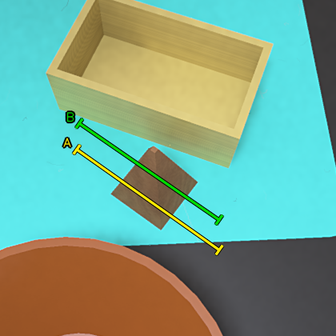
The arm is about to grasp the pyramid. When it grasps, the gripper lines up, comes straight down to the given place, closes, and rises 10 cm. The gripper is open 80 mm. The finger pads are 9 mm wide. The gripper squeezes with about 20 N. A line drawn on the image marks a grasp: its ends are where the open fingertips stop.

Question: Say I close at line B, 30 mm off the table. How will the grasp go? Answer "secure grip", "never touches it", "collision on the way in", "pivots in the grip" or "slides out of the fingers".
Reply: secure grip
